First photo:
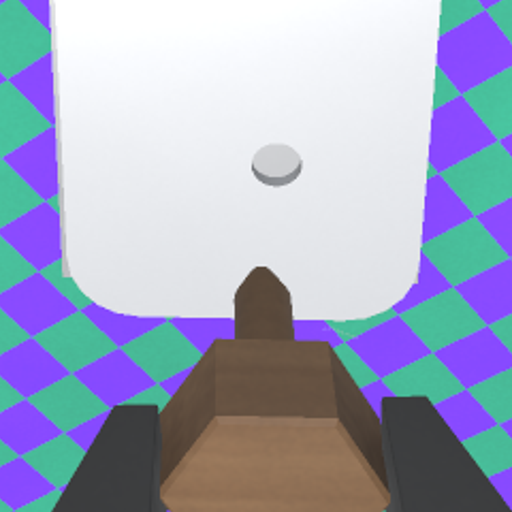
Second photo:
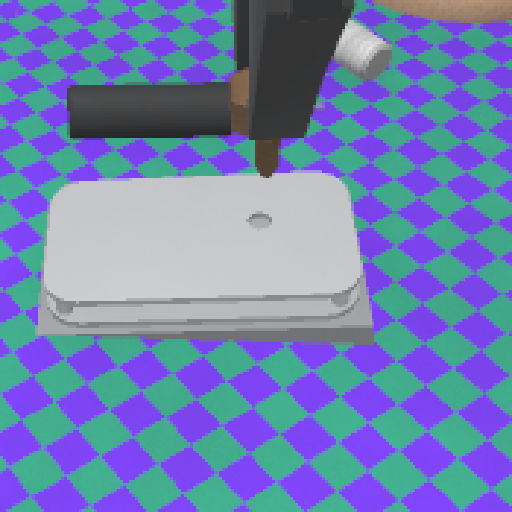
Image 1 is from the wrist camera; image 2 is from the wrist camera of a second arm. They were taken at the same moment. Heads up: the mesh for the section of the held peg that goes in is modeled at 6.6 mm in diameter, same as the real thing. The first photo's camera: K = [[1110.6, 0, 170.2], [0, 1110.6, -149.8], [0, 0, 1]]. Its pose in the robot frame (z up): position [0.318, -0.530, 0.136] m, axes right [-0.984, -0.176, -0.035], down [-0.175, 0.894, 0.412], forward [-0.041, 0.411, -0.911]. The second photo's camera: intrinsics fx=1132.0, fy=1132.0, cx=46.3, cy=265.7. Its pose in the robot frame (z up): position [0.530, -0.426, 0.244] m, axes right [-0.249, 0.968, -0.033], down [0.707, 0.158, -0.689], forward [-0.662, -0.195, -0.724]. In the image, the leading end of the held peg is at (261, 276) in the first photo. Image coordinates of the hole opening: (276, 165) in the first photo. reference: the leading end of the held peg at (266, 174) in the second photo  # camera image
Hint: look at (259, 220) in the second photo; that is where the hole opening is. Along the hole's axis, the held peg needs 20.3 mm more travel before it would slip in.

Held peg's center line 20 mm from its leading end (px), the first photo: (269, 412)
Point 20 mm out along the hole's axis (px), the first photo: (285, 266)
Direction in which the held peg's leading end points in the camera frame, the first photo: [0.04, -0.33, 0.94]
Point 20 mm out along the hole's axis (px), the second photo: (261, 168)
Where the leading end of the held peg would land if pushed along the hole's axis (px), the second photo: (265, 227)
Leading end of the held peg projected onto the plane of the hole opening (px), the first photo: (255, 173)
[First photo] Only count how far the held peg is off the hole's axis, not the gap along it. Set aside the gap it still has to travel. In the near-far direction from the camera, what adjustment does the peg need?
Move it nearer the camera.
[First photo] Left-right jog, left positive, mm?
-3.0 mm
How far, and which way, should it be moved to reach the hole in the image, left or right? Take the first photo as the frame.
3.0 mm right
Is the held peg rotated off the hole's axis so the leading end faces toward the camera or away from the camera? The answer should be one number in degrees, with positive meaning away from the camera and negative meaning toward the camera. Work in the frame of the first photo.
0
